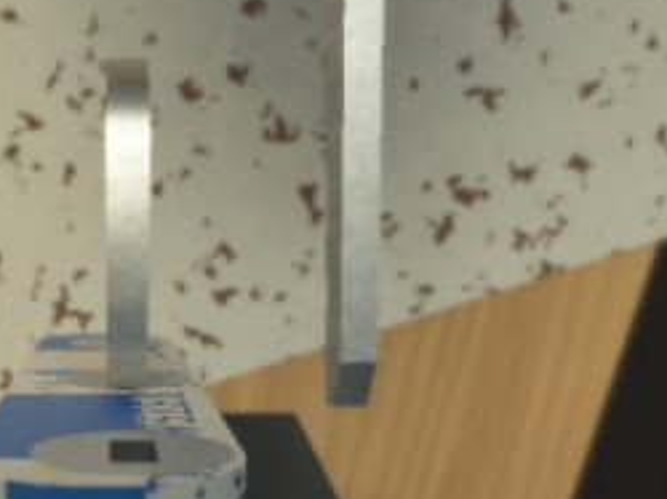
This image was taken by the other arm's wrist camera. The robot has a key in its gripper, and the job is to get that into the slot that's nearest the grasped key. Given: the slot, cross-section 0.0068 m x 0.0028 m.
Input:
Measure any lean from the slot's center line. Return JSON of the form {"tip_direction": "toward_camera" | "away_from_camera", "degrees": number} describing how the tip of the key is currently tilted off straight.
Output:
{"tip_direction": "toward_camera", "degrees": 2}
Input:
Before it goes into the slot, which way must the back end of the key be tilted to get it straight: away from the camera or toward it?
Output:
The back end must be tilted 2° toward the camera.
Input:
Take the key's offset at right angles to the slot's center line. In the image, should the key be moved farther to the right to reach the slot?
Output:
No
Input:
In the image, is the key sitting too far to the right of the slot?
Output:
Yes
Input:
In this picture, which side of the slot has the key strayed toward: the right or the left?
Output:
It has strayed toward the right.
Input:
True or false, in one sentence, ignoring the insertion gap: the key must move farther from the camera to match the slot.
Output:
False, it must not move farther from the camera.
